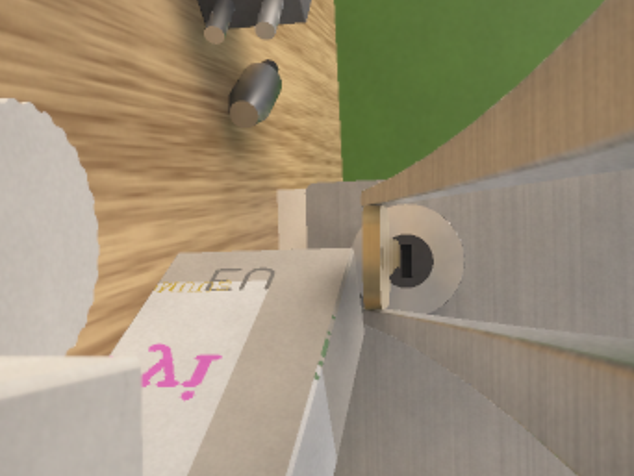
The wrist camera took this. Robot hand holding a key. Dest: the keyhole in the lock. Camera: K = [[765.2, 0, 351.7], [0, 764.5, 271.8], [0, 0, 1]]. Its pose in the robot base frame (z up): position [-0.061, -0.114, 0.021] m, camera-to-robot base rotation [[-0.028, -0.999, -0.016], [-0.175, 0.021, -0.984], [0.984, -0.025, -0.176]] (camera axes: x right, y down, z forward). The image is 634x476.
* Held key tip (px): x=395, y=257
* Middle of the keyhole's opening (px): x=406, y=261
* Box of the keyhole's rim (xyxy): [400, 244, 412, 277]
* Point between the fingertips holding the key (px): x=370, y=257
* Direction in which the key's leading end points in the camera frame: [0.14, -0.02, 0.99]
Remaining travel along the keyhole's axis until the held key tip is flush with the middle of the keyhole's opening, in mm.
Can't tell exactly from nearly end-on: roughly 8 to 28 mm. A side view would settle it.
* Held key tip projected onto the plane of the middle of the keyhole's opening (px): x=401, y=257
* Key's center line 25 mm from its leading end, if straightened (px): x=381, y=257
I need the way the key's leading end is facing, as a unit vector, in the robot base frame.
[0.00, -1.00, -0.04]
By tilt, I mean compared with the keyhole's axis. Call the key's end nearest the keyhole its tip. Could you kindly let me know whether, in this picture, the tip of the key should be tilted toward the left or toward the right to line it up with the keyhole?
The tip should be tilted toward the right.
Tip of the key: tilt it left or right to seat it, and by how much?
Right by 2°
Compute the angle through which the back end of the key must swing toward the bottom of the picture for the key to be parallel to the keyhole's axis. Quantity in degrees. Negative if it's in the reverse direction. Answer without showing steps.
0
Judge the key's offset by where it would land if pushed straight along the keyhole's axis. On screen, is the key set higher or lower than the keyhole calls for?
higher
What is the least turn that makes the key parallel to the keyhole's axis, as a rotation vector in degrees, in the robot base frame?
[-2, 0, 0]
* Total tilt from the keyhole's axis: 2 degrees
